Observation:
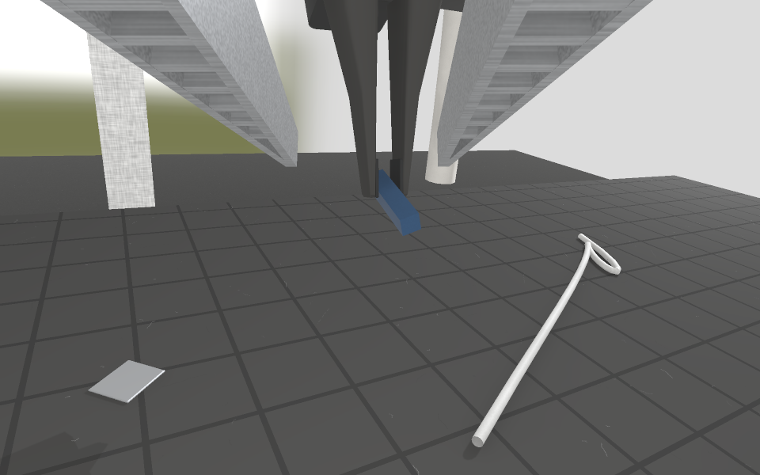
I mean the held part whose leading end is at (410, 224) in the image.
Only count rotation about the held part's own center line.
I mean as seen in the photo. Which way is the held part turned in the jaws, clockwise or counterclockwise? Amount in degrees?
Counterclockwise, 21.1°
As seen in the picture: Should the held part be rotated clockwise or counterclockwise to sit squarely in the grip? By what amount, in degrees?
Clockwise, 21.1°
